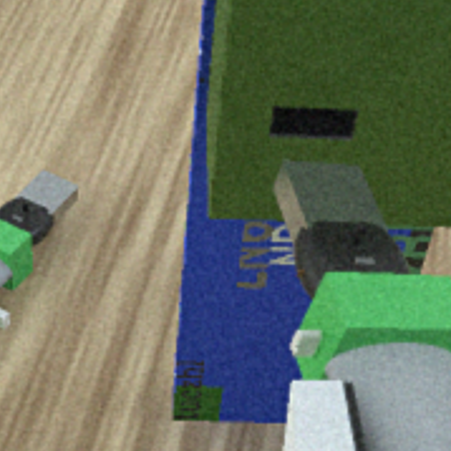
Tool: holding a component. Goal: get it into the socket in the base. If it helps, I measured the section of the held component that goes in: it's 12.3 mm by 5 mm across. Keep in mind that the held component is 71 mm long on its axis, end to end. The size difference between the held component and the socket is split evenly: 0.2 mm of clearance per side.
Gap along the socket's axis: 13.7 mm
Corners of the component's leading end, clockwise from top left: [283, 160], [356, 165], [345, 189], [274, 184]
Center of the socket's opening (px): [313, 123]
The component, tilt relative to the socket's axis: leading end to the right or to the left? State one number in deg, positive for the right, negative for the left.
-10.6
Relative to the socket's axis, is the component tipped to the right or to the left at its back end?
Right
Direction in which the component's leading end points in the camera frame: [-0.20, -0.75, 0.63]
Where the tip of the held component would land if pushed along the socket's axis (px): [308, 115]
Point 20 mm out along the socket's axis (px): [324, 211]
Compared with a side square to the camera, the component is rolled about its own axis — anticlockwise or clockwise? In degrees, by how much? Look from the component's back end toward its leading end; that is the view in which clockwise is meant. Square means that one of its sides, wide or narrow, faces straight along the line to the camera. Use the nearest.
Clockwise, 35.1°
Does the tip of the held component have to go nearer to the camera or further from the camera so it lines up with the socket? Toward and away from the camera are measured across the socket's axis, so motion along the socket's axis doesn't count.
Further
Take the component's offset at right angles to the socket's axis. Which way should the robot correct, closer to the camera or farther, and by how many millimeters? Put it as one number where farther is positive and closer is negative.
+1.6 mm
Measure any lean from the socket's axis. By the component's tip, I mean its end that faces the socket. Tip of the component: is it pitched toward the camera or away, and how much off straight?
Toward, 2.3°
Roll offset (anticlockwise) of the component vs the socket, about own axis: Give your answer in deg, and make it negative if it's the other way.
-11.1
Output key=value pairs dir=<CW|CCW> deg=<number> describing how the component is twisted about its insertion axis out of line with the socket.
dir=CW deg=11.1
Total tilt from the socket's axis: 10.9°
